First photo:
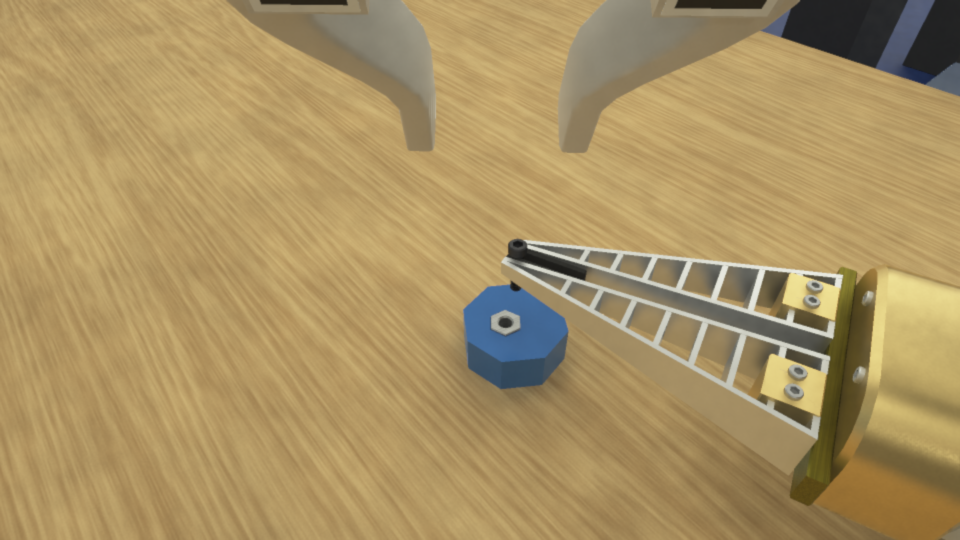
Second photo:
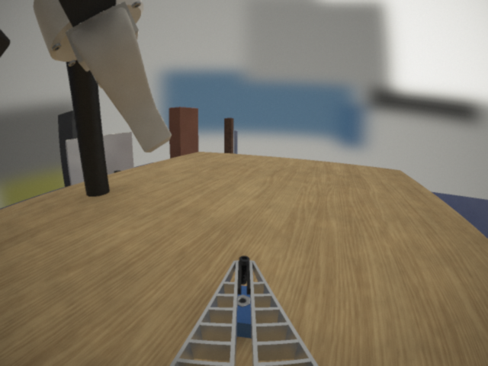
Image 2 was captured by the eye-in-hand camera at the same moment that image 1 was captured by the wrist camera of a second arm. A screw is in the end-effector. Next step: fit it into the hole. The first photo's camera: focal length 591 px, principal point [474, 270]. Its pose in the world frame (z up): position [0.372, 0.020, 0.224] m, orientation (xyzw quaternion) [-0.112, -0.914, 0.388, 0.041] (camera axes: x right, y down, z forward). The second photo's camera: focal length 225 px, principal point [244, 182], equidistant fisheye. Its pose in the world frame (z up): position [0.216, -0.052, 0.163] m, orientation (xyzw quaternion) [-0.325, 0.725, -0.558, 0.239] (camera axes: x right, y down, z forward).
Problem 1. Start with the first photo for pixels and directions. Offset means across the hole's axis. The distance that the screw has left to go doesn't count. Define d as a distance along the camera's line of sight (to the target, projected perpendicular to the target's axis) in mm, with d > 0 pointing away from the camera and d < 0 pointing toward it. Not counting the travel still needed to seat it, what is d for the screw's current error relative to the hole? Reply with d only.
-1.4

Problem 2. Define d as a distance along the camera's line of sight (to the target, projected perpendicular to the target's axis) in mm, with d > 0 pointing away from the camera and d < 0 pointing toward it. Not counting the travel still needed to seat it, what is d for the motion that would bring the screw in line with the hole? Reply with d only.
1.4

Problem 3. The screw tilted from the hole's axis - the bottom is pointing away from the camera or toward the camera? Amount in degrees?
1 degree toward

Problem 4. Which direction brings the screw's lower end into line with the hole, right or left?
Left

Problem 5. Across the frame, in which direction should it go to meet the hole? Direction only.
left

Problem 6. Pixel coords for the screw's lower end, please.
[515, 287]

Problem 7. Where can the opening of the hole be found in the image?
[505, 321]

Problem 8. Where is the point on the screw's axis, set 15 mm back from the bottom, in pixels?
[517, 261]

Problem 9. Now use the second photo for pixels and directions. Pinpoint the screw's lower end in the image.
[243, 282]

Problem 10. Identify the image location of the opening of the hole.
[242, 300]

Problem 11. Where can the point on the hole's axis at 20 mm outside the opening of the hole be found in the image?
[242, 283]

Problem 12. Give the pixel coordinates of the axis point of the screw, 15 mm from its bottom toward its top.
[243, 267]

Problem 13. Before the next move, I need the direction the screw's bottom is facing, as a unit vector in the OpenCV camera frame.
[-0.04, 0.97, 0.25]

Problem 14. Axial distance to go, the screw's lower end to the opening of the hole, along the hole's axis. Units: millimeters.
23.8 mm

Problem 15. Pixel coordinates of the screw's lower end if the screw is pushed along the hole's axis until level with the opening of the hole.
[242, 303]

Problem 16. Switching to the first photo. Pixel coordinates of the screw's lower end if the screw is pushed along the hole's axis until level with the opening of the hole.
[514, 324]
